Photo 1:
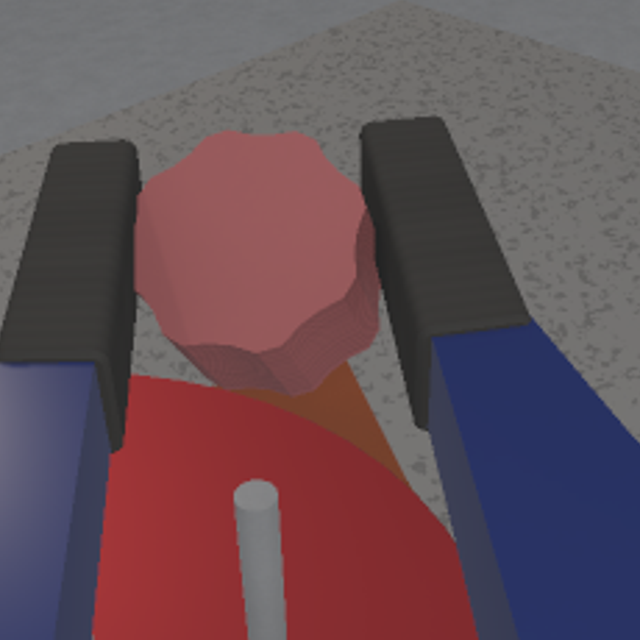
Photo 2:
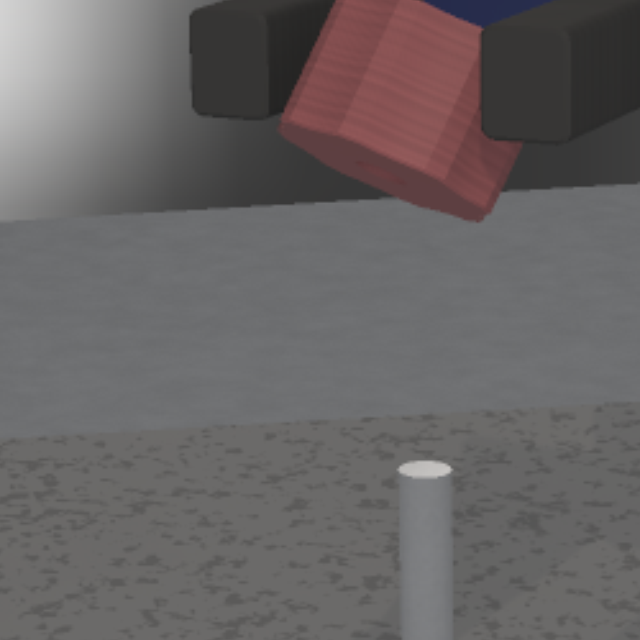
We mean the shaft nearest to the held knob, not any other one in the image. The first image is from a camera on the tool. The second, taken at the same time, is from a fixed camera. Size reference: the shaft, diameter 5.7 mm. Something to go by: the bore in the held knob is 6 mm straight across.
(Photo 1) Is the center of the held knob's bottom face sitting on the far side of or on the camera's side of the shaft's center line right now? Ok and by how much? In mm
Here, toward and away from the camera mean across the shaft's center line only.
1 mm to the far side
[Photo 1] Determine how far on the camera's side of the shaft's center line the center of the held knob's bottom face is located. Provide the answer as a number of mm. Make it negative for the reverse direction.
-1
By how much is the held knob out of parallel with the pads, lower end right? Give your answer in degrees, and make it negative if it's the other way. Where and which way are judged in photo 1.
12
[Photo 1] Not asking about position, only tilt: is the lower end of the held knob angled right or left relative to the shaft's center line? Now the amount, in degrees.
12° right
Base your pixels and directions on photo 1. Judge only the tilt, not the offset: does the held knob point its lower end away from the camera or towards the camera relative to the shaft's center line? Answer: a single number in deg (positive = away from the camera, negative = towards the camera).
31
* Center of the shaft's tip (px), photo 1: (255,495)
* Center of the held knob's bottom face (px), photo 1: (278,292)
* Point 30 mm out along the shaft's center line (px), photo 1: (241,317)
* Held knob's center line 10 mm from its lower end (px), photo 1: (256,258)
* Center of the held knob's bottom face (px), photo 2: (381,172)
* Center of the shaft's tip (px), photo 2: (425,469)
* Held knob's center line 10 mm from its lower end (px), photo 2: (420,88)
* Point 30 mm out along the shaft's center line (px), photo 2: (421,200)
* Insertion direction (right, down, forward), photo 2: [0.06, 0.97, 0.23]
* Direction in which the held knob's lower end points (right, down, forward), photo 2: [-0.43, 0.90, -0.06]
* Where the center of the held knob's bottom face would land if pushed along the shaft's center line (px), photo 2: (386,464)
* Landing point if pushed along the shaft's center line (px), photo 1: (289,489)
